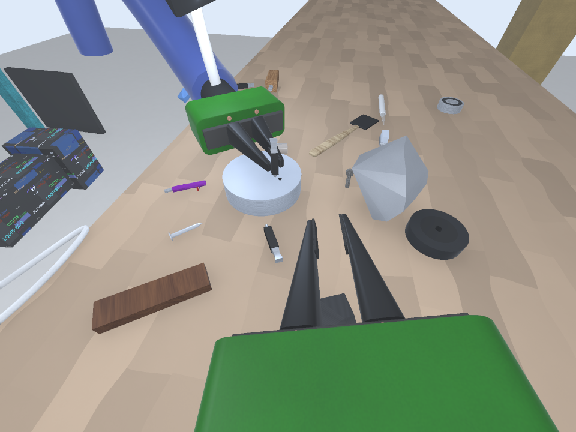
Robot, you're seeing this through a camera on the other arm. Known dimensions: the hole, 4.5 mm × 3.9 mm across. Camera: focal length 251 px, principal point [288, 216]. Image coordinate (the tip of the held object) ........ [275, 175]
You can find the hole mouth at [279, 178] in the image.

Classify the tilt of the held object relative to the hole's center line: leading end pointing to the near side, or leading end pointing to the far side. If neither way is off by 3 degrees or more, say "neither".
neither
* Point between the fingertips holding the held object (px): [275, 165]
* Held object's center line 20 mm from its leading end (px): [274, 160]
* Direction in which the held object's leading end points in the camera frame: [-0.01, 0.66, 0.75]
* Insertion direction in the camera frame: [-0.01, 0.67, 0.74]
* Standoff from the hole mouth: 4.0 mm
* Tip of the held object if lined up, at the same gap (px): [279, 175]
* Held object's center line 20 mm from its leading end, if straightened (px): [274, 160]
